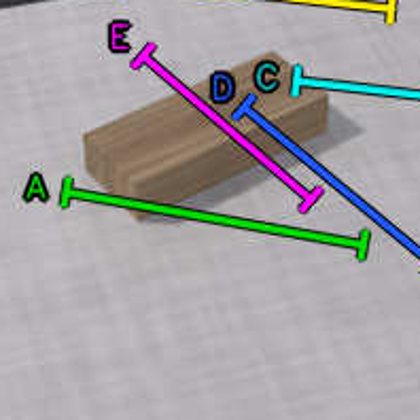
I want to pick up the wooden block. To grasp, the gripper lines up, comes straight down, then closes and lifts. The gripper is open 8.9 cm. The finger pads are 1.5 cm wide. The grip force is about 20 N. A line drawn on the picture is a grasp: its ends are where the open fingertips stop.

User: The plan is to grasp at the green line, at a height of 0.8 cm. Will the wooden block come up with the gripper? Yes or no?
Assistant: No
